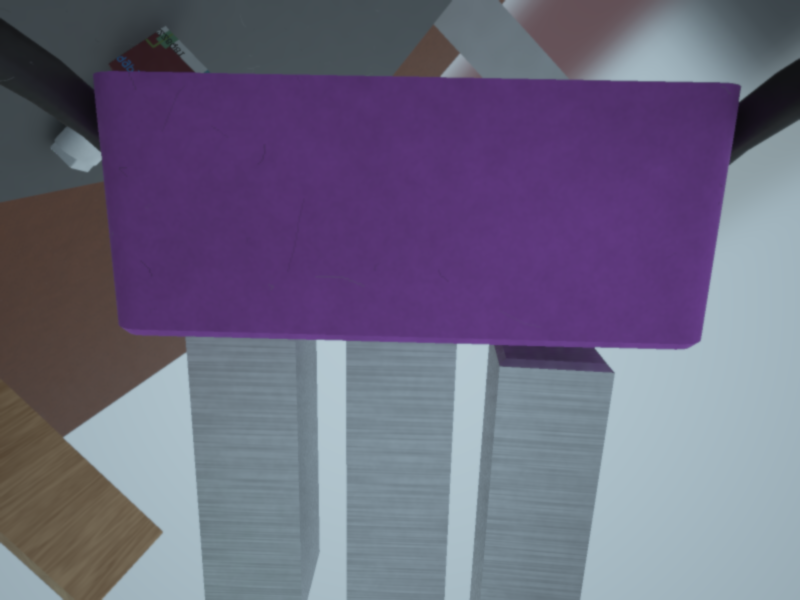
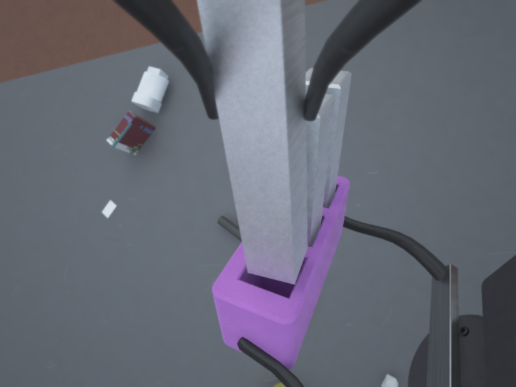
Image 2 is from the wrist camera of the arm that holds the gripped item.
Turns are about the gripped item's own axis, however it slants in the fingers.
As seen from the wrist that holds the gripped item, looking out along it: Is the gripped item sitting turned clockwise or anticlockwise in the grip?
clockwise
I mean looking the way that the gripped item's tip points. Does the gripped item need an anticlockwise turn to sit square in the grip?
yes
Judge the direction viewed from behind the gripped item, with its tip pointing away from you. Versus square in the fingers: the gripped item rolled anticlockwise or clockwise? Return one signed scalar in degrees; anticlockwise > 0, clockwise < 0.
-20
